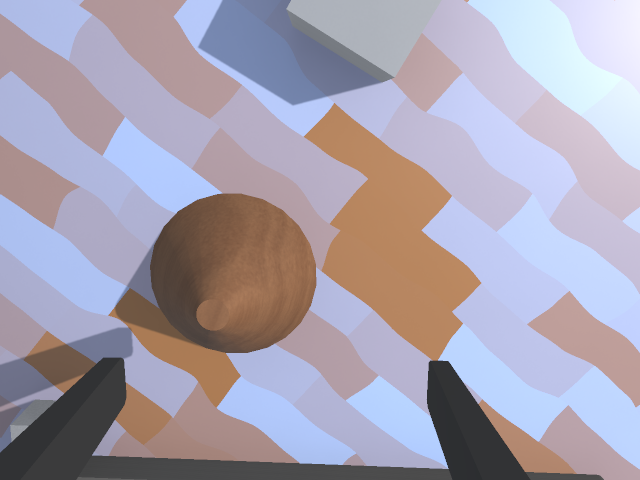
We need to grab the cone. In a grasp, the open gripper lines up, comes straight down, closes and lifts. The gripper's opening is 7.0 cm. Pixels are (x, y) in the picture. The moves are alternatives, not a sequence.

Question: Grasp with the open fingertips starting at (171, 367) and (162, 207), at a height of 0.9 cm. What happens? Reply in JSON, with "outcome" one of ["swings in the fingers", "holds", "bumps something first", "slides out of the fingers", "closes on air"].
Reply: {"outcome": "slides out of the fingers"}

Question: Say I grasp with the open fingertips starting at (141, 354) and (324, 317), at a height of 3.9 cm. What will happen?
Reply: It slips out as the fingers close.
